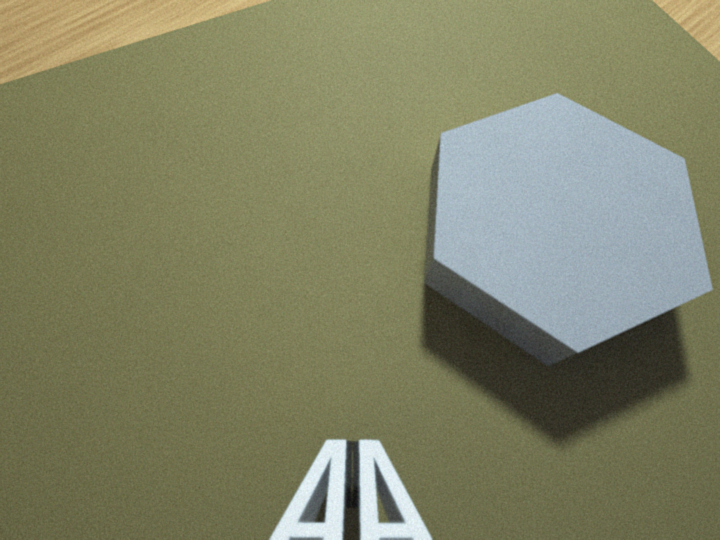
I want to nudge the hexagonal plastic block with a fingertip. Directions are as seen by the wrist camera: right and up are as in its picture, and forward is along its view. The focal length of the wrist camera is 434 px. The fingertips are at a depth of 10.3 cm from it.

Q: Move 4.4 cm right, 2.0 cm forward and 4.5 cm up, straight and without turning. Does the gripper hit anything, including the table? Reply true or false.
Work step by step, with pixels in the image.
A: Path of the gripper's tip: (352, 450) to (507, 262)
Height above the table: 0.8 cm to 0.8 cm
After 4.5 cm, a finger hits the hexagonal plastic block at (487, 307).
Answer: true
